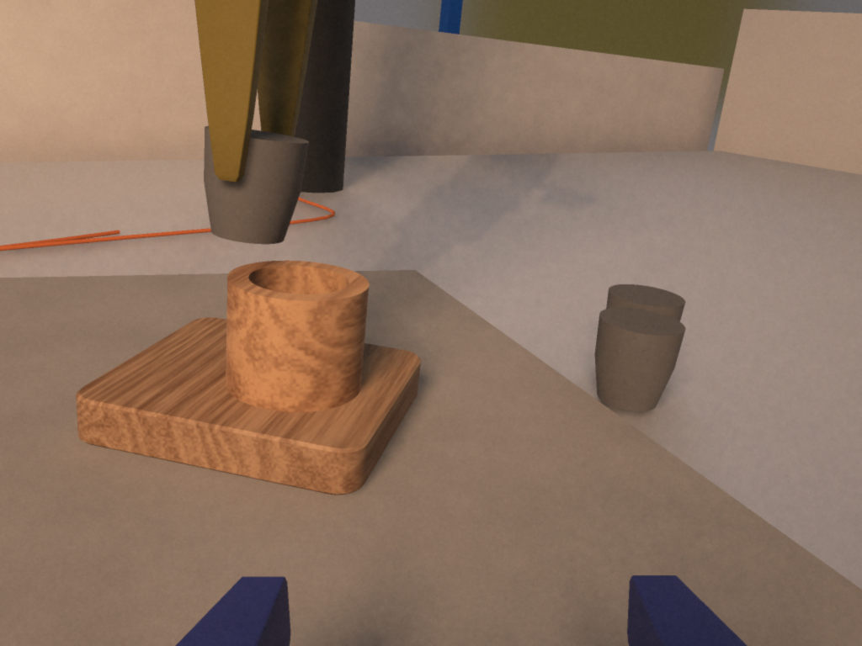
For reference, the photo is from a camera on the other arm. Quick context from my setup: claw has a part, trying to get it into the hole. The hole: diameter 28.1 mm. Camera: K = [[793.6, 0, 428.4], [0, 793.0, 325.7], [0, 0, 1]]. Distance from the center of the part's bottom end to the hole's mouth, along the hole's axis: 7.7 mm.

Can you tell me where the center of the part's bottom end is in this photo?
[248, 235]
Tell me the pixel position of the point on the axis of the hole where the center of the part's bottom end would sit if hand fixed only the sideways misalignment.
[300, 252]
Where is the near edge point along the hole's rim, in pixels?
[300, 294]
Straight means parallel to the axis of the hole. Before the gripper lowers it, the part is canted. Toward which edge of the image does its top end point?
Right
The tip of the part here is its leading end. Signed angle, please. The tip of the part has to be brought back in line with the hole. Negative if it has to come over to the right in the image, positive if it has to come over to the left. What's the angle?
-4°
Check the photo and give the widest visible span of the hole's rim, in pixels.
100 px
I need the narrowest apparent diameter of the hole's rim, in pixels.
28 px
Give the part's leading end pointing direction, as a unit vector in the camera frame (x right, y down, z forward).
[-0.16, 0.95, 0.28]
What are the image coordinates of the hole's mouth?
[299, 279]
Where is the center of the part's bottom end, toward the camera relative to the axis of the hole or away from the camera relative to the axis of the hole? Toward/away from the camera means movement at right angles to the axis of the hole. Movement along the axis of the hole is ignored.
away
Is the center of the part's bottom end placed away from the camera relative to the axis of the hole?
yes
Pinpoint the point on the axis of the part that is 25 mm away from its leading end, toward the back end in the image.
[256, 150]
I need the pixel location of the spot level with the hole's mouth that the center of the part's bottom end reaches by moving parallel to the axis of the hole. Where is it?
[247, 260]
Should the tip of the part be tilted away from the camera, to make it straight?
Yes
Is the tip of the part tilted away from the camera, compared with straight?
No
